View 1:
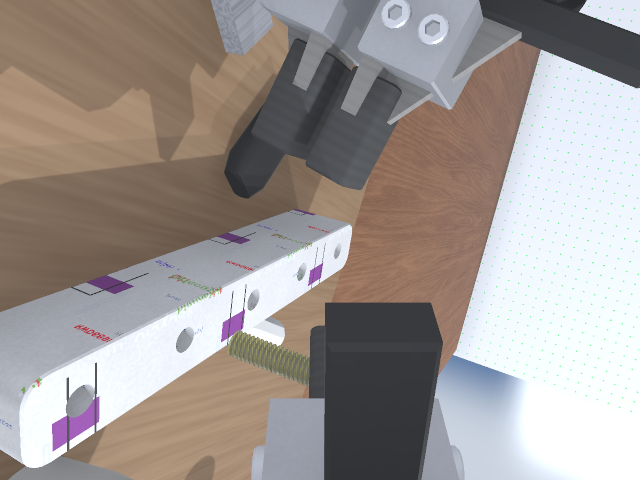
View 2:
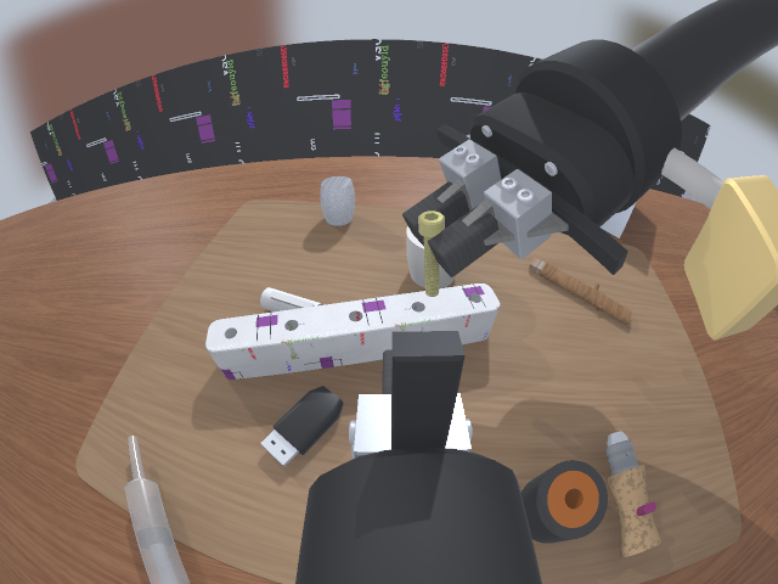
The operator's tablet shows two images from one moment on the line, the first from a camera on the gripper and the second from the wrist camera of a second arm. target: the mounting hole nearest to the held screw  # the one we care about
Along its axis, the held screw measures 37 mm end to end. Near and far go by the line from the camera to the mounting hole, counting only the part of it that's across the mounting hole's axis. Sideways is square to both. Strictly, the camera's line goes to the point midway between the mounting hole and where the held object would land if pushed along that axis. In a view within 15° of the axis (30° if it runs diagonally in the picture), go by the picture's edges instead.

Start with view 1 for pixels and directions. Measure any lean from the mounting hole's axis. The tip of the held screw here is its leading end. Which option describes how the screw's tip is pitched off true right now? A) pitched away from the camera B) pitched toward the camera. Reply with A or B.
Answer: B
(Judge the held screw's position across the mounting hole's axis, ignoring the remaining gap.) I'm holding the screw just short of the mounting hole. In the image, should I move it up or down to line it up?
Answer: down
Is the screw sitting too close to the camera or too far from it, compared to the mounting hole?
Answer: Too close
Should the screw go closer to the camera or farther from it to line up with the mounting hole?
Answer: Farther
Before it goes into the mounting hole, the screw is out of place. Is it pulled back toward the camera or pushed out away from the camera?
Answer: Pulled back
